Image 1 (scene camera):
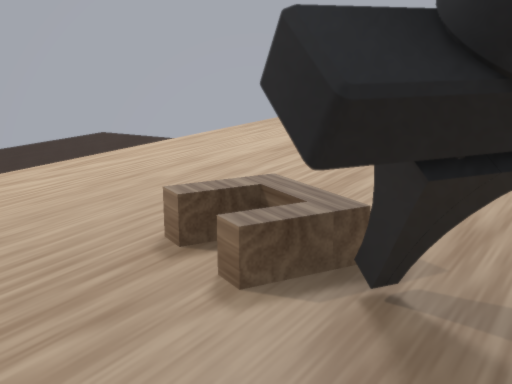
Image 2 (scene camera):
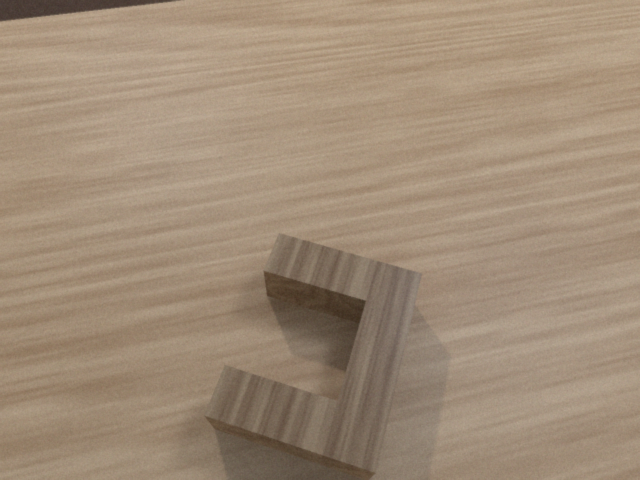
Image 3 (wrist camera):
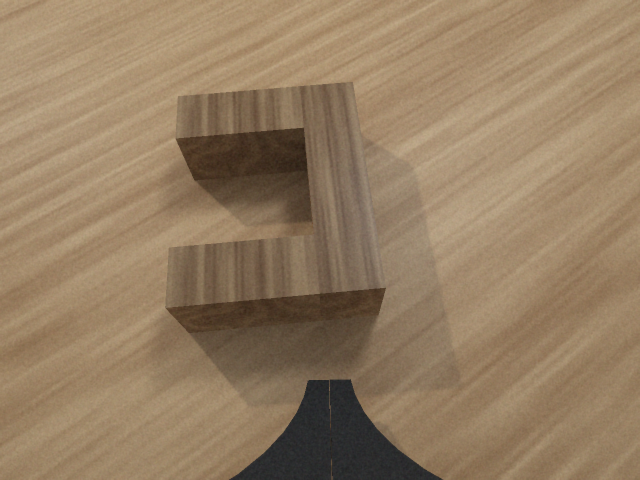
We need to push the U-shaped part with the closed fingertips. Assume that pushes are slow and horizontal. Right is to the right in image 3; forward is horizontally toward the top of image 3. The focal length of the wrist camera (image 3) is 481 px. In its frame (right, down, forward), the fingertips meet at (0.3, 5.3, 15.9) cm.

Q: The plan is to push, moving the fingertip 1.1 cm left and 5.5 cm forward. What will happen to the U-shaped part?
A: It slides along with almost no turn.
